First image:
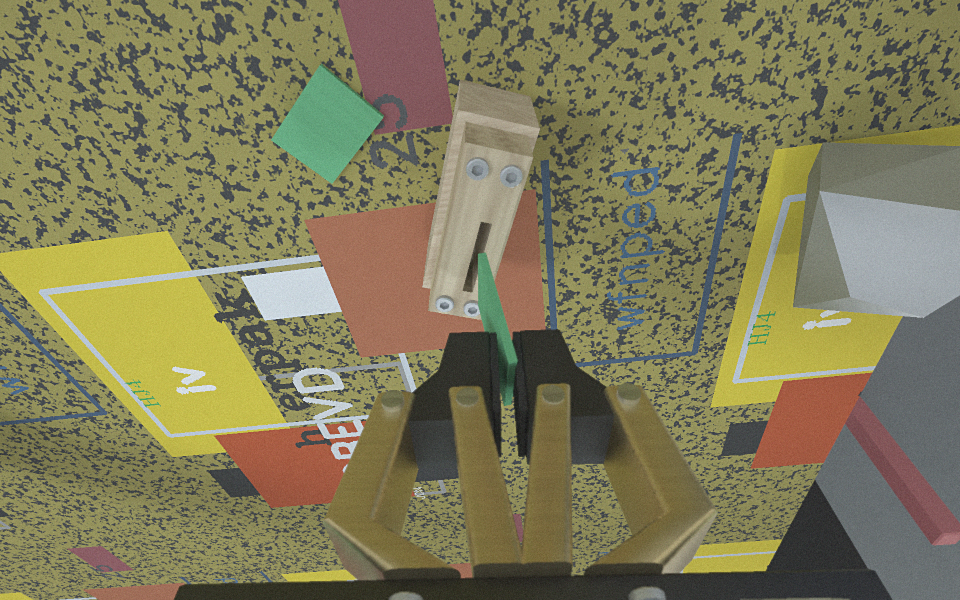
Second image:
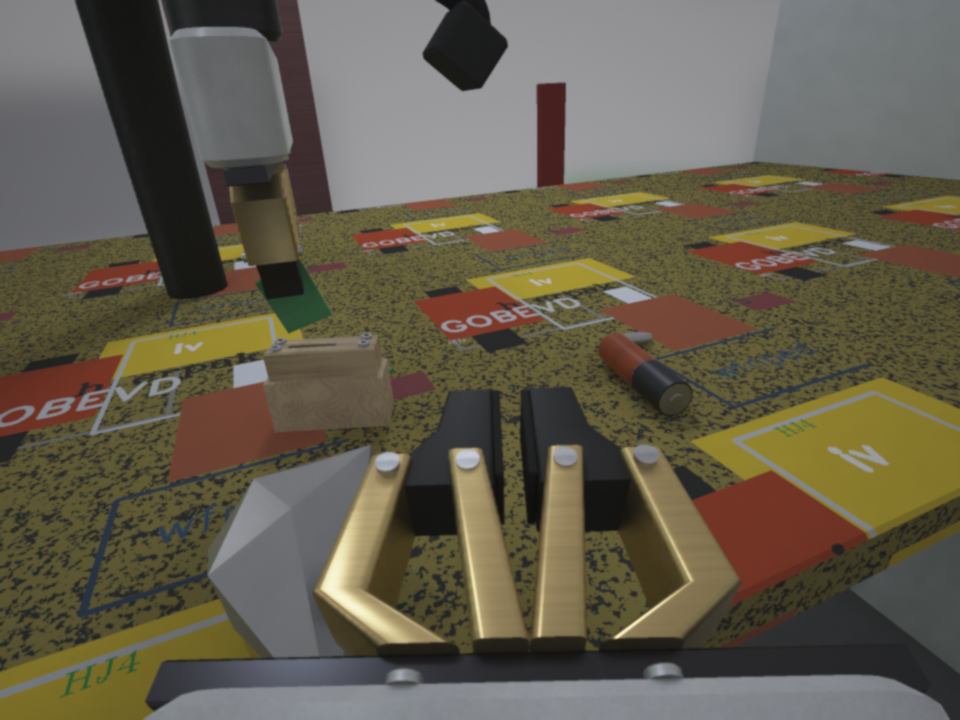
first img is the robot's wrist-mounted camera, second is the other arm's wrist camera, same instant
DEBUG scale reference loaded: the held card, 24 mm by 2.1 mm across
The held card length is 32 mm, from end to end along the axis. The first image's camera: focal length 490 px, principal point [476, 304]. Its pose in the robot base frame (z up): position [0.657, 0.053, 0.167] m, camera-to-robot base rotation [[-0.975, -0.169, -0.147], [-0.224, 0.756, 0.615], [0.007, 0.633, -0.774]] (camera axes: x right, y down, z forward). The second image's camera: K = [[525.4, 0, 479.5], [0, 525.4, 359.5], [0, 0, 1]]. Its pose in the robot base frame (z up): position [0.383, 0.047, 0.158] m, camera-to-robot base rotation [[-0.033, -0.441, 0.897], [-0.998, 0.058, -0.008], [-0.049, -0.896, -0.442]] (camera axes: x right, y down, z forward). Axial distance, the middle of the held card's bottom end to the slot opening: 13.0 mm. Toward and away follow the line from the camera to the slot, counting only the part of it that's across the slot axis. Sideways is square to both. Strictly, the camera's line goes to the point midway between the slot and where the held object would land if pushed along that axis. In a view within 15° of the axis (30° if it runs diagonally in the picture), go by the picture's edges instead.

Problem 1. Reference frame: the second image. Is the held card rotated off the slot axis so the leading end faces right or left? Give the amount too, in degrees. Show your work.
Leading end at [310, 323]
10 mm back along its center line: [301, 308]
If it were straight, that would be at [306, 305]
The difference has a component of 6.1 px left
At about 2.08 px/mm, that's 6.1 / 2.08 = 2.9 mm
Its back end leans asin(2.9 / 10) = 17° that way, so its leading end points right
Final answer: 17° right
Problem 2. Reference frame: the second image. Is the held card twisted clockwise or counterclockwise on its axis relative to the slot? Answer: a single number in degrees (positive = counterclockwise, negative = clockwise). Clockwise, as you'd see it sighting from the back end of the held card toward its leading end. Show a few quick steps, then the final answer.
Across its leading end, its midline runs from [288, 332] to [332, 314]
Matched to the slot, that would run from [289, 329] to [332, 317]
So it's rolled about 15° counterclockwise
Final answer: +15
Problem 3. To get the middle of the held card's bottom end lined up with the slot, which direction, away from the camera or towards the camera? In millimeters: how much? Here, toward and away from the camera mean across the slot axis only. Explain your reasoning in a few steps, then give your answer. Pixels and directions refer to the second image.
The second image: leading end at [310, 323], slot at [312, 345]
The first image: leading end at [481, 281], slot at [476, 259]
Let g be the gap along the axis, d the offset away from the second image's camera, and s the offset to the right in the second image
s ≈ 1.4 mm
In the second image it looks 11.4 mm out along the axis: 0.92 g + 0.38 d = 11.4
In the first image it looks 1.4 mm across the axis (right is positive): -1.0 d - 0.09 s = 1.4
Solving: g = 13.0 mm, d = -1.5 mm
Final answer: 1.5 mm away
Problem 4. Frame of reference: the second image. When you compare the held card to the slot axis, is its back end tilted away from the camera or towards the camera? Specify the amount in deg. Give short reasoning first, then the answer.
Leading end at [310, 323]
10 mm back along its center line: [301, 308]
If it were straight, that would be at [306, 305]
The difference has a component of 1.1 px towards the camera
At about 0.63 px/mm, that's 1.1 / 0.63 = 1.7 mm
Its back end leans asin(1.7 / 10) = 10° that way, so its leading end points away from the camera
Final answer: 10° towards
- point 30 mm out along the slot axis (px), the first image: [477, 326]
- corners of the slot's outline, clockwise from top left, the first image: [480, 221], [492, 223], [472, 292], [462, 290]
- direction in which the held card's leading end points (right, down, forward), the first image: [-0.21, -0.81, 0.55]
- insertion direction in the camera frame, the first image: [-0.01, -0.63, 0.77]
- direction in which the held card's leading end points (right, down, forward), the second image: [0.26, 0.71, 0.65]
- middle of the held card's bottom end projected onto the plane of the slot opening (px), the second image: [315, 346]
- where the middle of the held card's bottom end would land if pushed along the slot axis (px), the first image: [481, 254]
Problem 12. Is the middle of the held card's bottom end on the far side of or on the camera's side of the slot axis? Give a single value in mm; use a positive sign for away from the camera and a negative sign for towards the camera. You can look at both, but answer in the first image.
-1.5
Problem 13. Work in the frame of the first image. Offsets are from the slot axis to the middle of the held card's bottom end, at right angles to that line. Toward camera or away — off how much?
1.5 mm toward the camera.
